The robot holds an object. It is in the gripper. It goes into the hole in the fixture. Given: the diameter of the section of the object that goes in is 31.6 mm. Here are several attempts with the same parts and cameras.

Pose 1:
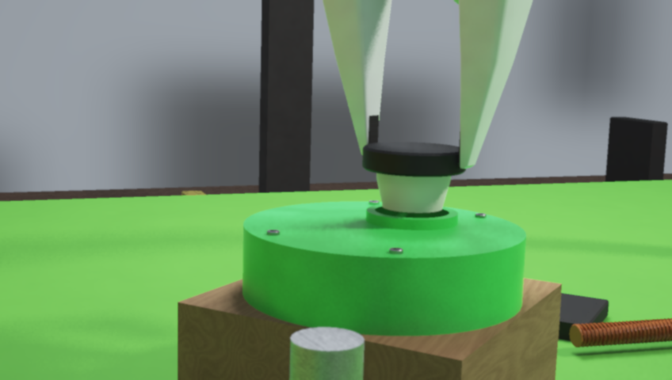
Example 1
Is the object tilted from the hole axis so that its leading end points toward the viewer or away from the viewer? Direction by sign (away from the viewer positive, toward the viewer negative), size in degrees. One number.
0

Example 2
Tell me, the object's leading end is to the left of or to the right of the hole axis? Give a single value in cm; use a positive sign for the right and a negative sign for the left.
0.00
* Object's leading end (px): (412, 207)
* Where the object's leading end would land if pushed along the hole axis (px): (412, 211)

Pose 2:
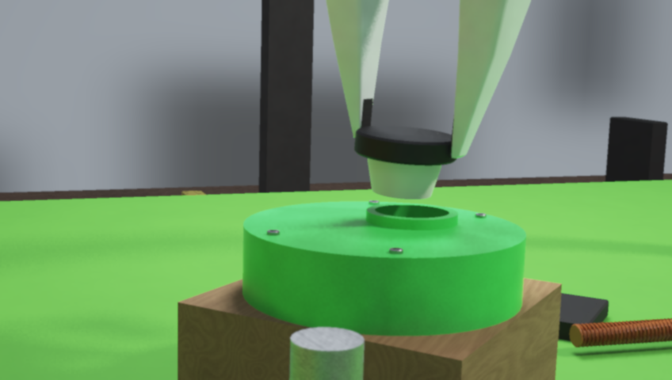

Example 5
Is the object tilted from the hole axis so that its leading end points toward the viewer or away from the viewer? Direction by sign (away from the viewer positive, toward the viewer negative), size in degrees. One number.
3

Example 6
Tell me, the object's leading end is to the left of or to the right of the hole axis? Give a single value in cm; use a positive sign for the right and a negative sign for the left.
-0.48
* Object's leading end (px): (401, 192)
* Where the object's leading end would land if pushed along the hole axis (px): (400, 208)

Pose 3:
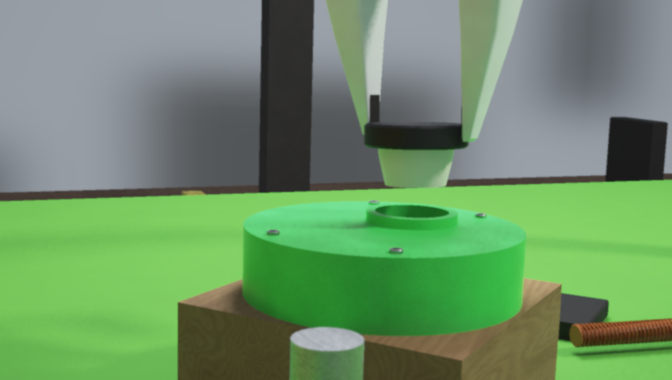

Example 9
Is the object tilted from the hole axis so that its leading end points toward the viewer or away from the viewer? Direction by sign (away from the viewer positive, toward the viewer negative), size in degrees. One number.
-2

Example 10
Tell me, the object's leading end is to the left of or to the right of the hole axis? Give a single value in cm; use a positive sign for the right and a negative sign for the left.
0.10
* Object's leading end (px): (415, 184)
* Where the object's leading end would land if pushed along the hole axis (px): (414, 212)

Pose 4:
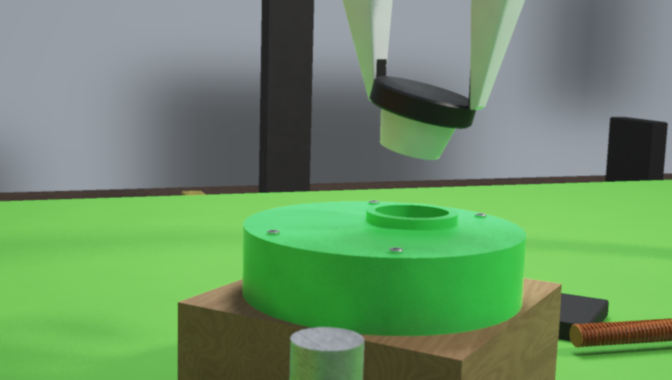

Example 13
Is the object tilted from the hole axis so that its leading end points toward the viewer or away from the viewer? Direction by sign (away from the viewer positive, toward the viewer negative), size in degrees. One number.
6

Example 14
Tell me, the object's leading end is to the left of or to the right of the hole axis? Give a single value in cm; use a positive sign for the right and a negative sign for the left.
-0.21
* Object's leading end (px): (409, 149)
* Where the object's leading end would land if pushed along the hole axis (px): (407, 212)

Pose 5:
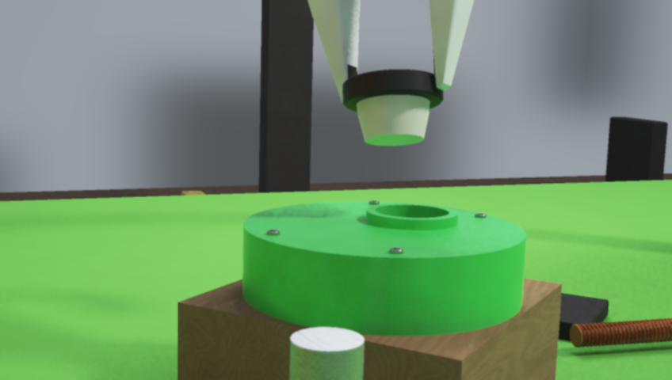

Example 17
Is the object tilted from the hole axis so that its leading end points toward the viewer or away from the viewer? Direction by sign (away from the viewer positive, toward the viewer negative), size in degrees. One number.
-17

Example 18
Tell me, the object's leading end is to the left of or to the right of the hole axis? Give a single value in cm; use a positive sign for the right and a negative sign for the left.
-0.89
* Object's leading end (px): (394, 140)
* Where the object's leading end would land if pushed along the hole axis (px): (391, 206)

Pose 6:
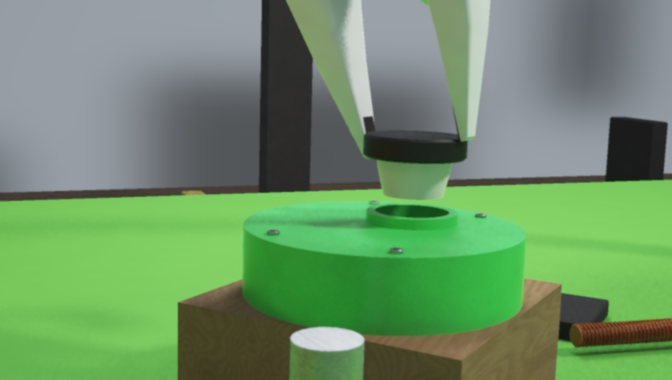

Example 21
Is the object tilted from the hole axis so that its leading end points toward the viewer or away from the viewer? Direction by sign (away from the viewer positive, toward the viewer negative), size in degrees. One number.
0

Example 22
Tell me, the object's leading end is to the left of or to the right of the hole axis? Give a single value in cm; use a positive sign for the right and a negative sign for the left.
0.01
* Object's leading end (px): (412, 195)
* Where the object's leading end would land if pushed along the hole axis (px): (412, 211)

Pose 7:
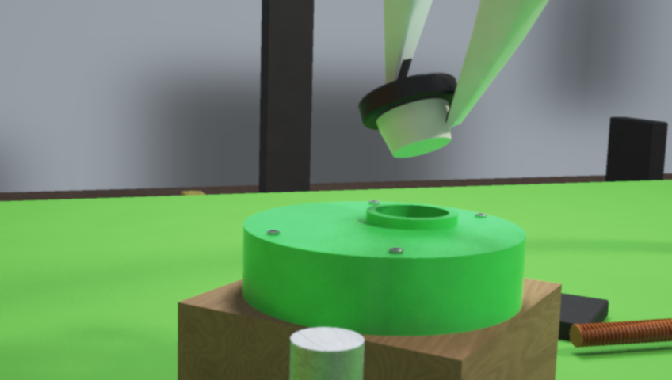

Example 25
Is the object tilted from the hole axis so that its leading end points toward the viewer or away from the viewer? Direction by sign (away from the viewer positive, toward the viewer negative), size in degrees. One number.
-20

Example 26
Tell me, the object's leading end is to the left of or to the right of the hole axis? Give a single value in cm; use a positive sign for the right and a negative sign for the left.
0.31
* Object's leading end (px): (421, 147)
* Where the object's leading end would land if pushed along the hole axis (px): (419, 208)
